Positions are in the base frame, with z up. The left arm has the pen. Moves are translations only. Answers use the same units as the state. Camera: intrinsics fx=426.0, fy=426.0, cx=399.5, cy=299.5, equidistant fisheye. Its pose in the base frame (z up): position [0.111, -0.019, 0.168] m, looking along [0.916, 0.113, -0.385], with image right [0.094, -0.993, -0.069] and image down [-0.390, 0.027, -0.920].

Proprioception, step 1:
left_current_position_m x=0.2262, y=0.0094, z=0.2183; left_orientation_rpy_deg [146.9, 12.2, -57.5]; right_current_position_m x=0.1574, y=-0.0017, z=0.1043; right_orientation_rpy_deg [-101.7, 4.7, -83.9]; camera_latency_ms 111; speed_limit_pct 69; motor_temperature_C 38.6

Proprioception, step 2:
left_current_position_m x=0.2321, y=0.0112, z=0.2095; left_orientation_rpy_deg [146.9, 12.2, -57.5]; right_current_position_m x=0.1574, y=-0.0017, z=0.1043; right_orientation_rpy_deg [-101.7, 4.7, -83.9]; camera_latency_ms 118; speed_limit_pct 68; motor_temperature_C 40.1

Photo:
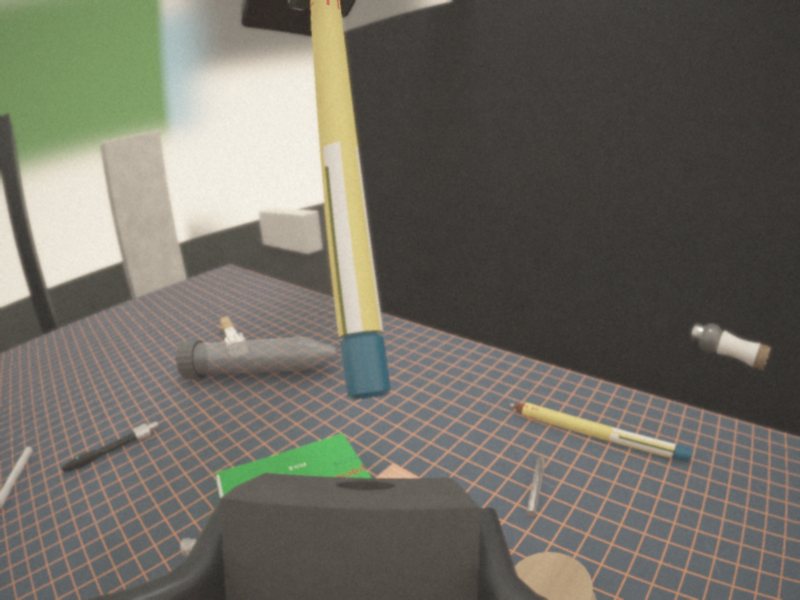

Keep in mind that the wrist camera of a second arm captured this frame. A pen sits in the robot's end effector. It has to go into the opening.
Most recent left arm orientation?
[146.9, 12.2, -57.5]
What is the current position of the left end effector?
x=0.2321, y=0.0112, z=0.2095
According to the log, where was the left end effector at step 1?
x=0.2262, y=0.0094, z=0.2183
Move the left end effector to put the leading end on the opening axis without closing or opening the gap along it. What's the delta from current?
x=-0.0039, y=-0.0004, z=0.0030
